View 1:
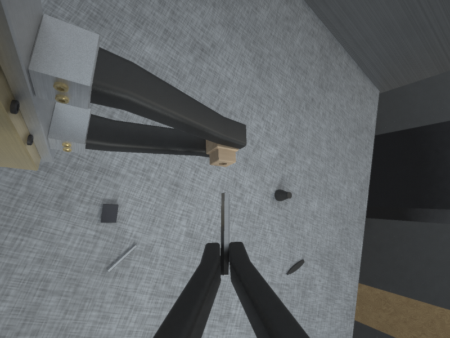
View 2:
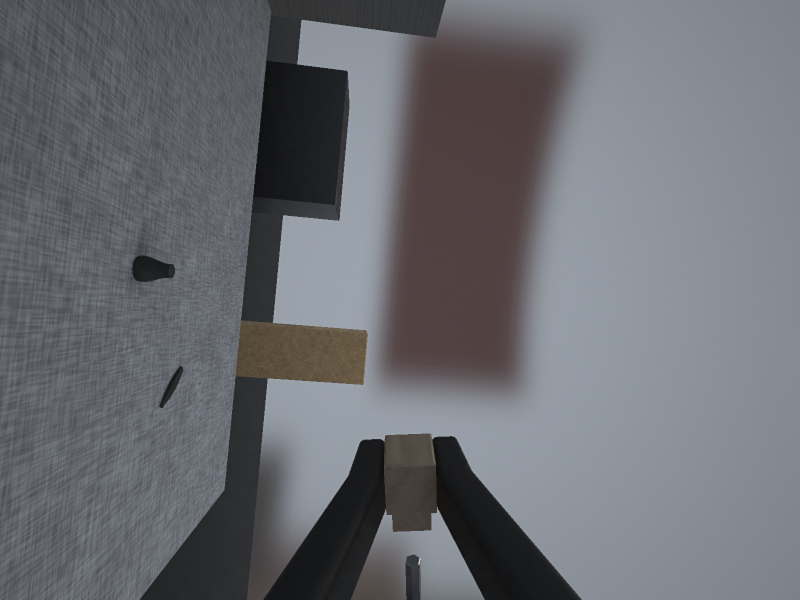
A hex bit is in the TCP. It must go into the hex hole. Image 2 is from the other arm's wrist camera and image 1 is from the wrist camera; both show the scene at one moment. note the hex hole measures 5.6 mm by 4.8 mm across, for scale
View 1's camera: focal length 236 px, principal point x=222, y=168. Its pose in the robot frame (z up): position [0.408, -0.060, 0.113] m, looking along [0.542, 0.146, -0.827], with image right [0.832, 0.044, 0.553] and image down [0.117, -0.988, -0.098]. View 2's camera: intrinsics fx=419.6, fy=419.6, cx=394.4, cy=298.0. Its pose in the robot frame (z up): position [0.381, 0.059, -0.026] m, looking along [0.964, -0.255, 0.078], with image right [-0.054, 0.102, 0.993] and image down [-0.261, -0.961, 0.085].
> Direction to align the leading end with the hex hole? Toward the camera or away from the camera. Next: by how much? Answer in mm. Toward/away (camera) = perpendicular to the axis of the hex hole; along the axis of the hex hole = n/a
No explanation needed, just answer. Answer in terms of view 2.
toward, 1.2 mm
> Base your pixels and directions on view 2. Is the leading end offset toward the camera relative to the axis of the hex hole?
no
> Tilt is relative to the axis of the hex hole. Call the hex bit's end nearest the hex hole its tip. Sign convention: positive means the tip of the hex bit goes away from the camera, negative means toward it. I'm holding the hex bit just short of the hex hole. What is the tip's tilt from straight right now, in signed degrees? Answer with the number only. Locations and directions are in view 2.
3
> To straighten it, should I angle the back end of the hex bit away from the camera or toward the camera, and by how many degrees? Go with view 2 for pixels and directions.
Away from the camera, 3 degrees
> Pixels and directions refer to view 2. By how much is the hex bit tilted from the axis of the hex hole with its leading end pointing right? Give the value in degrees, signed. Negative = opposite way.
1
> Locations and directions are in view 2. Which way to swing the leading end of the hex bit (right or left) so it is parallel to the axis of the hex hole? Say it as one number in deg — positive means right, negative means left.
-1
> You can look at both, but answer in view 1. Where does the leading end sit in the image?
x=225, y=193
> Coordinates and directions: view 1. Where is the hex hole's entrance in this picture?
x=222, y=163
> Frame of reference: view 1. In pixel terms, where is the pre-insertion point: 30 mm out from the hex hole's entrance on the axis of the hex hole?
x=224, y=214
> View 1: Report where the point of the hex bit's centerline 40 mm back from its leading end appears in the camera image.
x=224, y=266
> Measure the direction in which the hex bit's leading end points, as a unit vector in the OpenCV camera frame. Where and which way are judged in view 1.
[0.01, -0.96, 0.28]
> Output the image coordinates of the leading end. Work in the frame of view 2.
x=413, y=559
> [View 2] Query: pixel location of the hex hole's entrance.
x=411, y=516
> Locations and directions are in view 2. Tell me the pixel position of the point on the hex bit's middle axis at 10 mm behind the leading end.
x=413, y=585
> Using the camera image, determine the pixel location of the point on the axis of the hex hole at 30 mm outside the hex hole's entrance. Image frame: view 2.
x=414, y=593
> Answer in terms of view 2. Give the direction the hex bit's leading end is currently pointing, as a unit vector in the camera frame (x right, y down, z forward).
[-0.03, -0.98, -0.22]
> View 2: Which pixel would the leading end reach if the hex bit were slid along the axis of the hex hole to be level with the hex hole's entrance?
x=411, y=513
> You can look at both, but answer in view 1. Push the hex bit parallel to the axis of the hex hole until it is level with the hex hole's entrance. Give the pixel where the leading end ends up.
x=224, y=164
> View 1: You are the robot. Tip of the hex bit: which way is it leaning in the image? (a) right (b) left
a
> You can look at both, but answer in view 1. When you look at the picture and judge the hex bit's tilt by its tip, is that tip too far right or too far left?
The tip is too far right.
